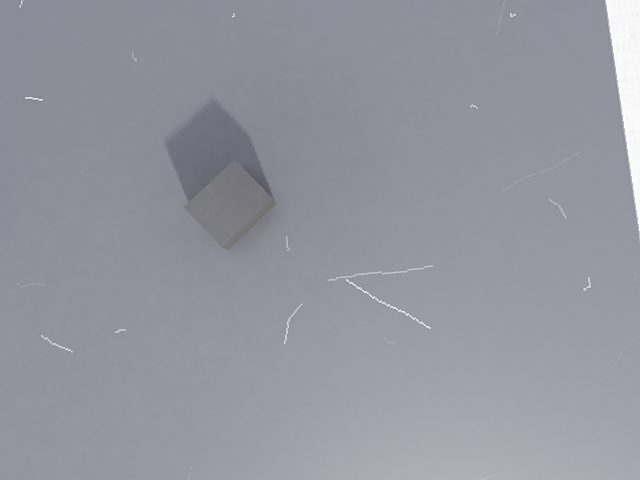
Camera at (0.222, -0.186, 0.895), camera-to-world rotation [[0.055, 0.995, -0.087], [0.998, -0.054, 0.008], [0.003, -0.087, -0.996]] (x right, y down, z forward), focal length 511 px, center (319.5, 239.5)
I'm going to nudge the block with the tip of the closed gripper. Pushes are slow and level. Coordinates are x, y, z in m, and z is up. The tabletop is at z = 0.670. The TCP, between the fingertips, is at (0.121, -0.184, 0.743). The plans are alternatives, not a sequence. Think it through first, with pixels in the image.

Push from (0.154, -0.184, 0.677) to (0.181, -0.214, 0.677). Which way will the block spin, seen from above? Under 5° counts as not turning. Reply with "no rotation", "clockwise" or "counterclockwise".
Center of mass: (231, 205)
Path: (313, 129) to (247, 191)
The line of the push goes through the center of mass.
That leaves almost no lever to turn it.
Answer: no rotation

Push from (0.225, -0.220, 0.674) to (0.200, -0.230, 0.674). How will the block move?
Center of mass: (231, 205)
Path: (239, 295) to (213, 239)
Looking along the push, its line passes 0.014 m left of the center of mass.
Pushing on the left turns it clockwise.
Answer: It slides, and turns clockwise by about 20° (seen from above).
